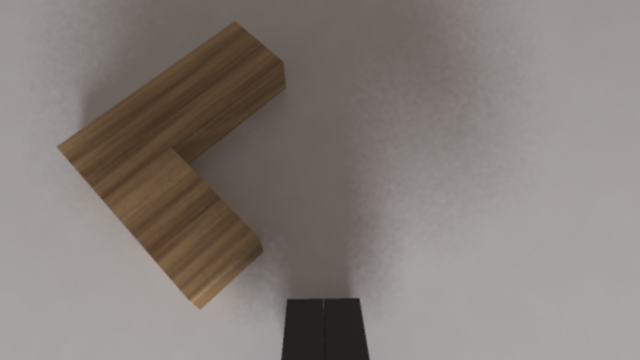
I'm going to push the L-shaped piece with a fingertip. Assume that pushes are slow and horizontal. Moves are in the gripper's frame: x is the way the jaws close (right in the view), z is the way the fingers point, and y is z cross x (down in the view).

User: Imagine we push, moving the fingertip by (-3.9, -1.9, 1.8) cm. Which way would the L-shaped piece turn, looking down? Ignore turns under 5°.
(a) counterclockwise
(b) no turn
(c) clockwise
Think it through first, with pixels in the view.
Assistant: The push goes from (323, 326) to (190, 235).
In the view, it goes mostly left.
The center of mass is at (182, 152).
The push's line passes below the center of mass.
Pushing left, below the center of mass, turns it clockwise.
Answer: c

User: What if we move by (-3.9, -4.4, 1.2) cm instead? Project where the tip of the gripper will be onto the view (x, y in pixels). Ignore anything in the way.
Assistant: (175, 161)
